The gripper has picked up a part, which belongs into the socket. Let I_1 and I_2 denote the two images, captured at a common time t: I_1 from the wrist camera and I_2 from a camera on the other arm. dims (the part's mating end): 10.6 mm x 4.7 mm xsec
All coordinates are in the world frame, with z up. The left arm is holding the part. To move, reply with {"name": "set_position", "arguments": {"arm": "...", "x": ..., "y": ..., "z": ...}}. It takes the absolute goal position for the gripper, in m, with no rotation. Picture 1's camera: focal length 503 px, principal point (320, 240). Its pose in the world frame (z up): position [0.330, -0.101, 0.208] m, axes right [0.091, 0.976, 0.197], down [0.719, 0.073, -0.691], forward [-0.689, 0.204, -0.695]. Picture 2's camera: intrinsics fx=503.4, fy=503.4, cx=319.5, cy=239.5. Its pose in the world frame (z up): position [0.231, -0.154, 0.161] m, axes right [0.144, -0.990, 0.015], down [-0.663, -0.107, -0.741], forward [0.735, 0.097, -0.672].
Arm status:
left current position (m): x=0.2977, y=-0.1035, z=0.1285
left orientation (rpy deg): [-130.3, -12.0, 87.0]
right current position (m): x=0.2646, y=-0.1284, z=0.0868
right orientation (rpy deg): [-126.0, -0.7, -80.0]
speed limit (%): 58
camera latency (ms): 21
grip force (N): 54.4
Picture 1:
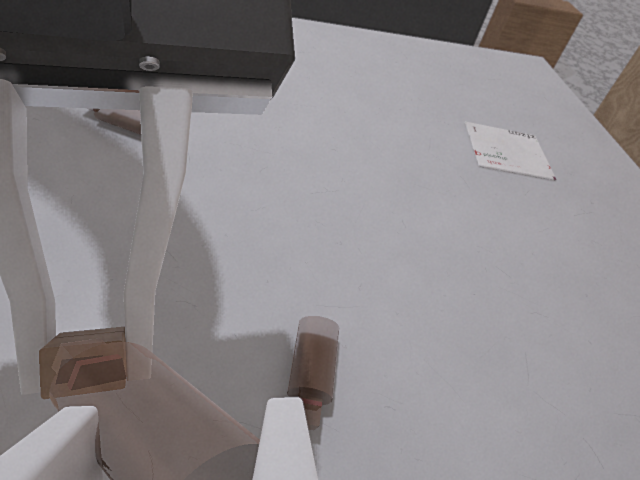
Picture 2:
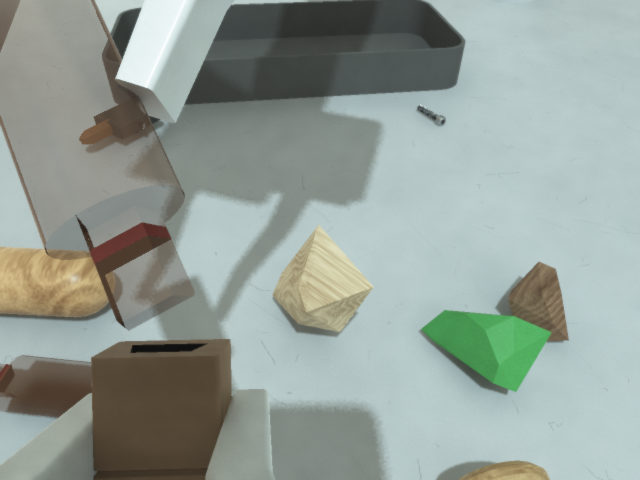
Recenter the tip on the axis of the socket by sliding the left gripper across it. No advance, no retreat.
{"name": "set_position", "arguments": {"arm": "left", "x": 0.3013, "y": -0.1030, "z": 0.1252}}
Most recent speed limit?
58%
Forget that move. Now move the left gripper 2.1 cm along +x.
{"name": "set_position", "arguments": {"arm": "left", "x": 0.3187, "y": -0.1035, "z": 0.1285}}
